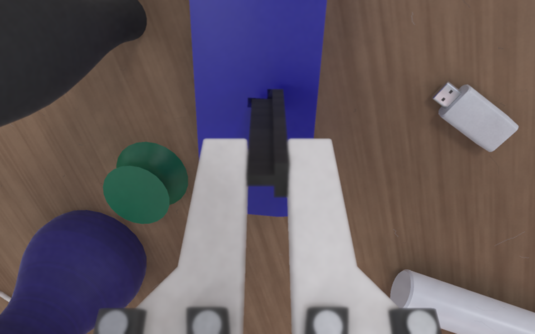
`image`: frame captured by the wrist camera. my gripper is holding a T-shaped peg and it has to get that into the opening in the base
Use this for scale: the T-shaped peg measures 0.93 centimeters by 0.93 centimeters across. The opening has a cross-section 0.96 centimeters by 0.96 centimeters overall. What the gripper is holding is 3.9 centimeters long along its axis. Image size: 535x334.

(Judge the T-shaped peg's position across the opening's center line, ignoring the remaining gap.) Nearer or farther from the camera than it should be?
nearer

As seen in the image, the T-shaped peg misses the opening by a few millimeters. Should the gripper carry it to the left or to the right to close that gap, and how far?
To the left, 1.4 mm

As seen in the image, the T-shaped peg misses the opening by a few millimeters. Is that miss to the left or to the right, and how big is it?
To the right, 1.4 mm

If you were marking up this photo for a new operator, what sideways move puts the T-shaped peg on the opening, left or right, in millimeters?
Left, 1.4 mm

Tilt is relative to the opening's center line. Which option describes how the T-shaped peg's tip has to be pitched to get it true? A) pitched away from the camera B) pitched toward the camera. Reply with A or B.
A

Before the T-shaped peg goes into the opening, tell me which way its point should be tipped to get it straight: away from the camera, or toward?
Away

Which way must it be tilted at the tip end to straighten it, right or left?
right
